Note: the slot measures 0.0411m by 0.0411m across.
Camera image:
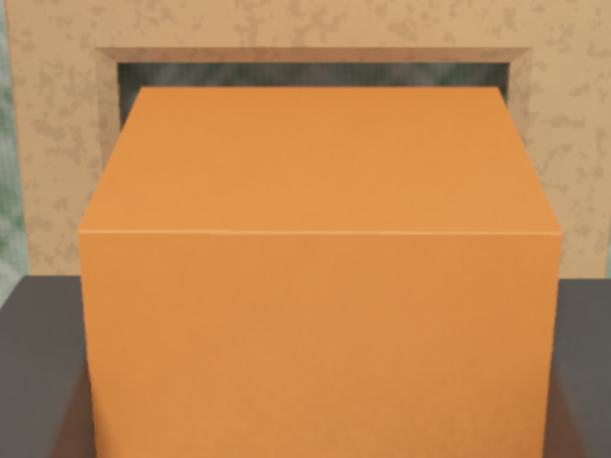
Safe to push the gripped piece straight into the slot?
Yes. It's lined up and straight, so slide it straight in.
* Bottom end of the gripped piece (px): [318, 248]
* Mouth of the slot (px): [312, 246]
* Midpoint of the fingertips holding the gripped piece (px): [318, 362]
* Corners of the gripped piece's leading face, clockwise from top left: [141, 86], [497, 87], [478, 395], [158, 392]
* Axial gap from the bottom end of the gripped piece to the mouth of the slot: 1.3 mm
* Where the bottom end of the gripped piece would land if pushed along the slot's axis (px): [318, 243]
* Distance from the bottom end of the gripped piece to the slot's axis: 0.8 mm
